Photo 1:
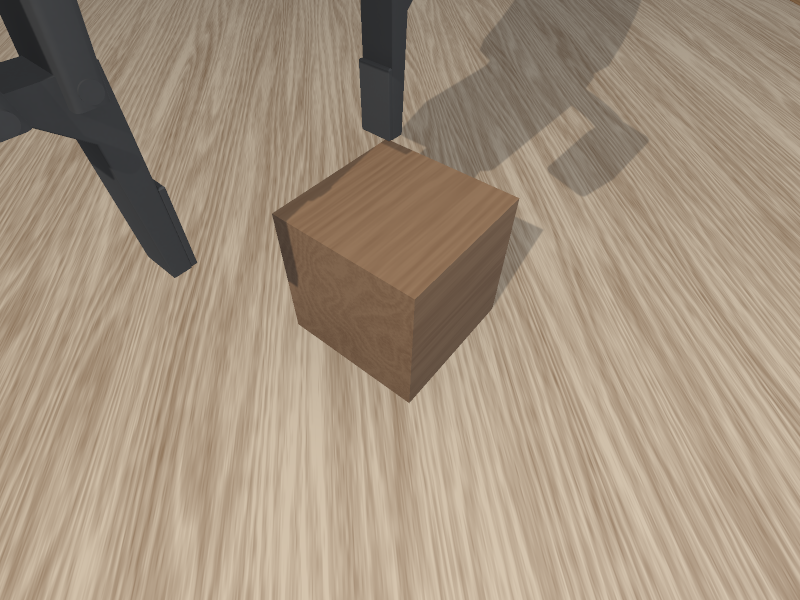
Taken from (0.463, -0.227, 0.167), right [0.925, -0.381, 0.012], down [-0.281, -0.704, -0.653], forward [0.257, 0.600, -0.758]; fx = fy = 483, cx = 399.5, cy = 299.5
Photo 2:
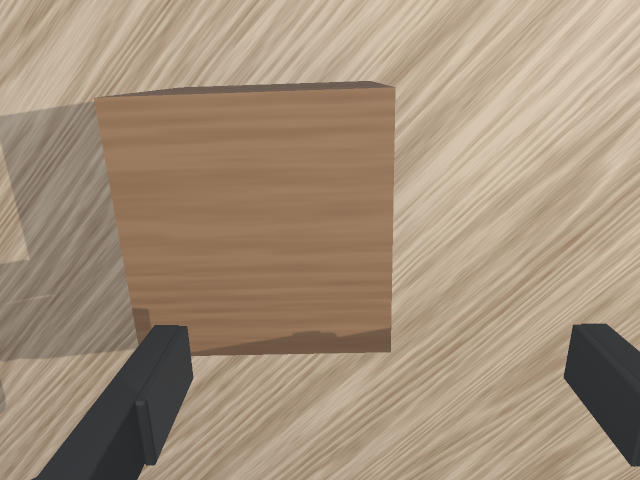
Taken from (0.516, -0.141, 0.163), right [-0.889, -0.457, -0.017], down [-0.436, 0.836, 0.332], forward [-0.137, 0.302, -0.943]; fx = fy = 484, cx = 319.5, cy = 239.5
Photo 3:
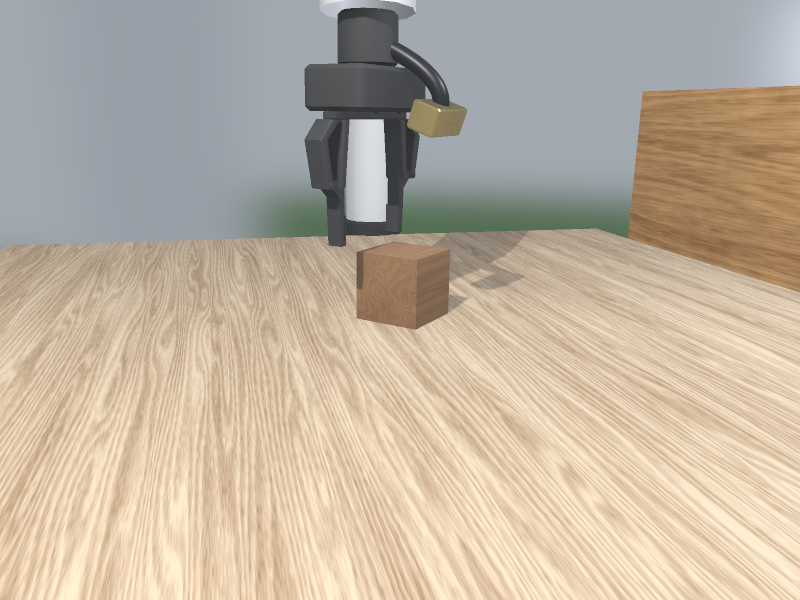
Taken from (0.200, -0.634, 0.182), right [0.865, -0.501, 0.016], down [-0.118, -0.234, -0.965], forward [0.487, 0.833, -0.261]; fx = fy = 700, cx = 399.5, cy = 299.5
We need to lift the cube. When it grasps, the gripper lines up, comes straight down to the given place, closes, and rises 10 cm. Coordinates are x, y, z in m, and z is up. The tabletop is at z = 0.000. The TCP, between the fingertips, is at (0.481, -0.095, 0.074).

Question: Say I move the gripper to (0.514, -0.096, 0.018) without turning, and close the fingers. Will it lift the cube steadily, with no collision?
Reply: Yes
